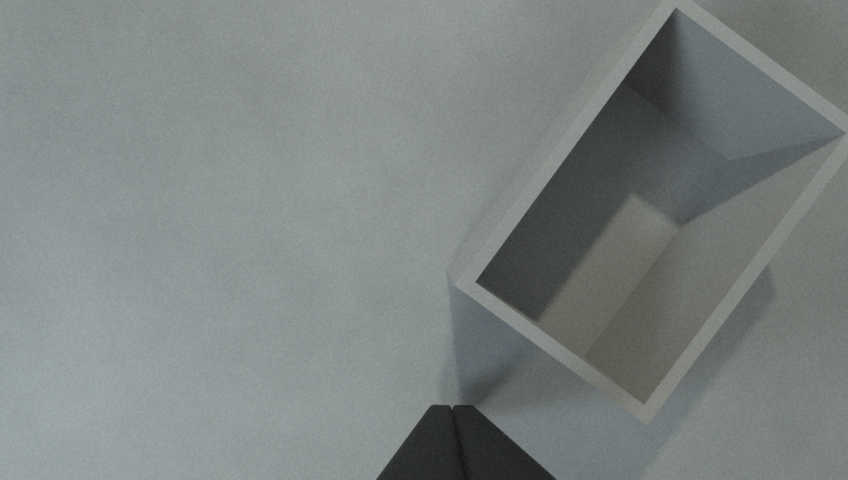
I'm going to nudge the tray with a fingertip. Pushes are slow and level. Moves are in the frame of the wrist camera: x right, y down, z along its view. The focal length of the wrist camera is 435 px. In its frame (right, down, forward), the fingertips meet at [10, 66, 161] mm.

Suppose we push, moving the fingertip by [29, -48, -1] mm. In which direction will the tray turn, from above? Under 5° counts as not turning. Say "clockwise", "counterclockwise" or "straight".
straight

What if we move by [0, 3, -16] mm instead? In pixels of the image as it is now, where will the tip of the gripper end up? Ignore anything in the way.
[454, 448]
